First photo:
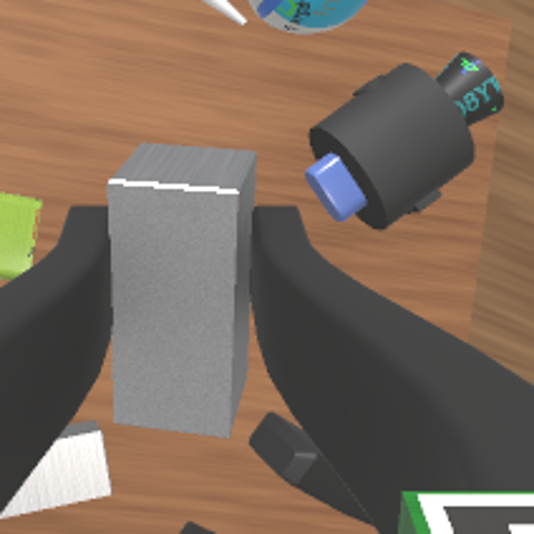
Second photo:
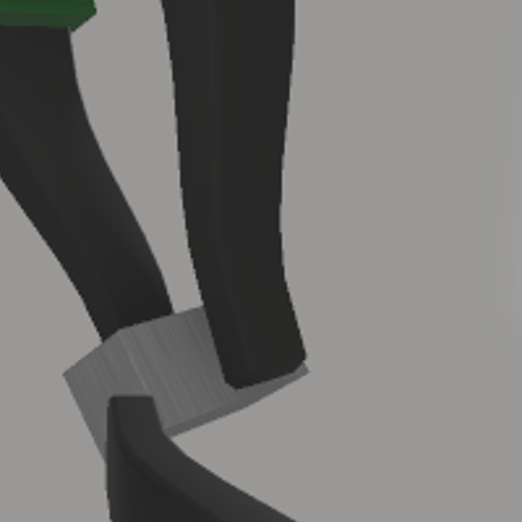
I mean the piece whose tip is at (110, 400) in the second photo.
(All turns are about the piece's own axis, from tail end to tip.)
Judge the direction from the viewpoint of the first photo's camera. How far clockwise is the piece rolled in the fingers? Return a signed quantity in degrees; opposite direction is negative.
12
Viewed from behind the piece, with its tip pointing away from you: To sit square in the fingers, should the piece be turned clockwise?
no
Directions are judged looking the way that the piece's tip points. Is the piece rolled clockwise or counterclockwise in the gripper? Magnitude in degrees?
clockwise, 12°
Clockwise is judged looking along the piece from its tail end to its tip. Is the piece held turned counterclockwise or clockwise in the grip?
clockwise
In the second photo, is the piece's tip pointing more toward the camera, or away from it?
toward
